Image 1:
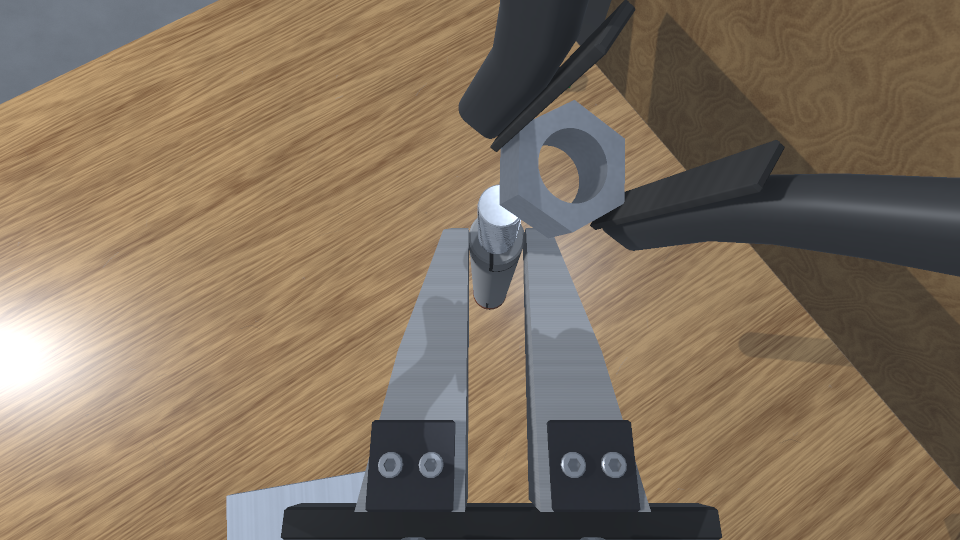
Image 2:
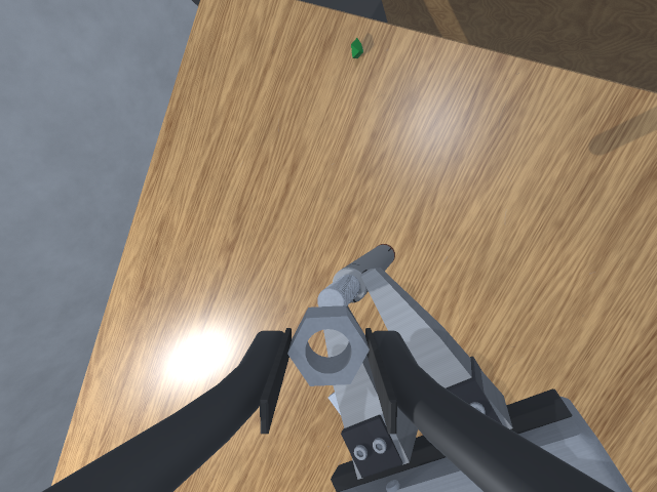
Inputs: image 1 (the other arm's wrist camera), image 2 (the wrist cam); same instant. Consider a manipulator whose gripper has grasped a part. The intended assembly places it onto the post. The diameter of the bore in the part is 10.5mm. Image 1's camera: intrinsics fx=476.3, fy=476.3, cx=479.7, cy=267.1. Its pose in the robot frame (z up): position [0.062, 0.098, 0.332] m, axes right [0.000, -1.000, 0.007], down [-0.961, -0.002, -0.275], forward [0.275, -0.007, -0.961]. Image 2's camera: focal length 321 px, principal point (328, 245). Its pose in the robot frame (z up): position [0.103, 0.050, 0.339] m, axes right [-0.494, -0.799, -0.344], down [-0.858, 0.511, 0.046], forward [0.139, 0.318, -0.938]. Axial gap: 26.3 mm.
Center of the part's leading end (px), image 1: (548, 179)
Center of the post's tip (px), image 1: (500, 205)
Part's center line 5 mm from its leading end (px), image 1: (562, 171)
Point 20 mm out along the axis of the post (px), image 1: (505, 165)
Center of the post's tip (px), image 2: (330, 302)
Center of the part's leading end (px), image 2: (328, 337)
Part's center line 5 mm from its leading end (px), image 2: (328, 345)
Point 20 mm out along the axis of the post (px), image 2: (308, 322)
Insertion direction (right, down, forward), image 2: [0.31, -0.11, 0.94]
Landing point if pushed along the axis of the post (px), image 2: (353, 306)
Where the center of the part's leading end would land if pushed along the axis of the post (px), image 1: (530, 228)

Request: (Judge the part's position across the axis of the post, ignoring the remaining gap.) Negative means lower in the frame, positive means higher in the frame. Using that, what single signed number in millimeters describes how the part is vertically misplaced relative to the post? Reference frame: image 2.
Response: -0.8 mm

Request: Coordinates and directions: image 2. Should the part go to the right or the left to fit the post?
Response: It should go to the left.

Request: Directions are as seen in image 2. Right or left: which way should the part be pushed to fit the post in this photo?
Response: It should be pushed to the left.

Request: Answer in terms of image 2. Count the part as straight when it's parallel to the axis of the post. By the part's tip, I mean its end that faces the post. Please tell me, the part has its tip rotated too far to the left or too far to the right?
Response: Too far to the left.

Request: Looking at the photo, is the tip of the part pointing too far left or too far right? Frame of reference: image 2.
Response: It's pointing too far left.
